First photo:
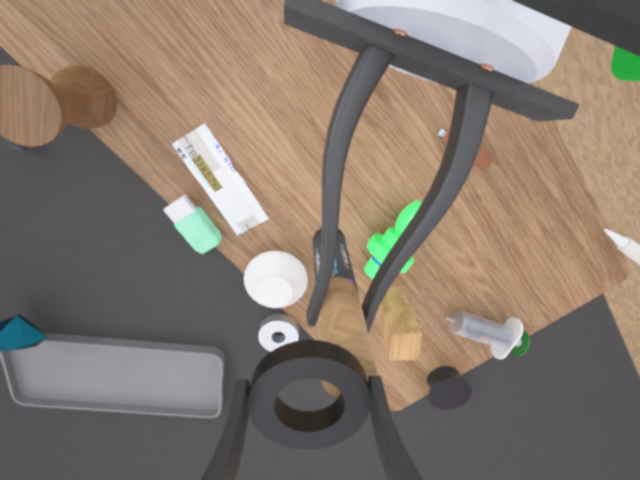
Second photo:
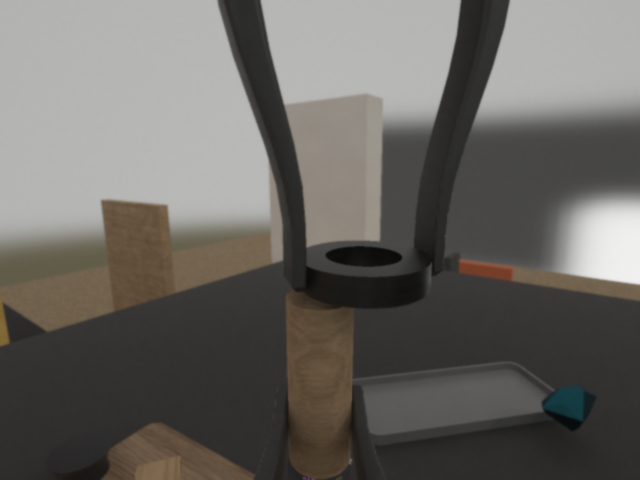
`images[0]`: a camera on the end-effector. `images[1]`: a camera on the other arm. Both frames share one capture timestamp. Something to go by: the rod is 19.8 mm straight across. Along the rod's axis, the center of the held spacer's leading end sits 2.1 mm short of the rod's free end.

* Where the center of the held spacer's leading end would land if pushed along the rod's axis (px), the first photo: (309, 381)
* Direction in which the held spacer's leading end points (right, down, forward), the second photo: [0.00, 0.97, 0.23]
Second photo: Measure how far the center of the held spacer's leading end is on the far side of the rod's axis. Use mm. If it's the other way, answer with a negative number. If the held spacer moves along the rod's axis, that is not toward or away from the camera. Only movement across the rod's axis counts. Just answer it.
+6
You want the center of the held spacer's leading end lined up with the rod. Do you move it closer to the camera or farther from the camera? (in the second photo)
Closer
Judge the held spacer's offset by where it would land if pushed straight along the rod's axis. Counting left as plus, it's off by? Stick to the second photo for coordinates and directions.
-13 mm
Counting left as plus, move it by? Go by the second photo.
13 mm
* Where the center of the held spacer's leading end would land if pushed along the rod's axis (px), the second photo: (362, 289)
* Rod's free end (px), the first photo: (349, 377)
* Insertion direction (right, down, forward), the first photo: [-0.04, -0.39, 0.92]
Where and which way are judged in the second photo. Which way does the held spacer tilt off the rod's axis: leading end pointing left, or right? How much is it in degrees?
0°
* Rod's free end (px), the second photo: (320, 296)
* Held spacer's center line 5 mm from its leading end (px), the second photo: (363, 267)
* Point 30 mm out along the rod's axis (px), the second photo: (320, 193)
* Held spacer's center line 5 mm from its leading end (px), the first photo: (309, 397)
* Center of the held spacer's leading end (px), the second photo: (362, 282)
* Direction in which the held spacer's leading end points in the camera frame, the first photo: [-0.04, -0.39, 0.92]
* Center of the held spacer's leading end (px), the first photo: (309, 386)
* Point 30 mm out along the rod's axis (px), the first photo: (362, 457)
